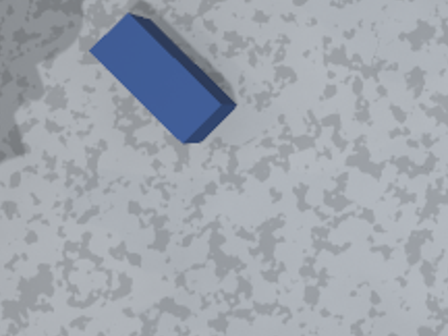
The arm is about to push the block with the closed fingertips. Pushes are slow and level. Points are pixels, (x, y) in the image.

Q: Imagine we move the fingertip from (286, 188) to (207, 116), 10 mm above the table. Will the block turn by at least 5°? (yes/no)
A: no
